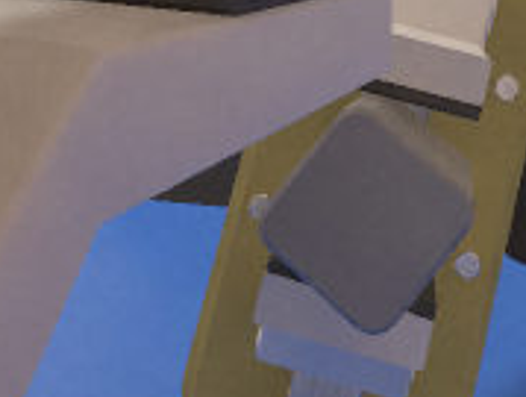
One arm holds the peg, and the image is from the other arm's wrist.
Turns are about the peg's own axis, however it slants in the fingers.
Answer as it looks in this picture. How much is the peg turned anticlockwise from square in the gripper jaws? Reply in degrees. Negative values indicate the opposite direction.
-25
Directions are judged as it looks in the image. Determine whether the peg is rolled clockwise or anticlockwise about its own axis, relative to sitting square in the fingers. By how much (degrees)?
clockwise, 25 degrees
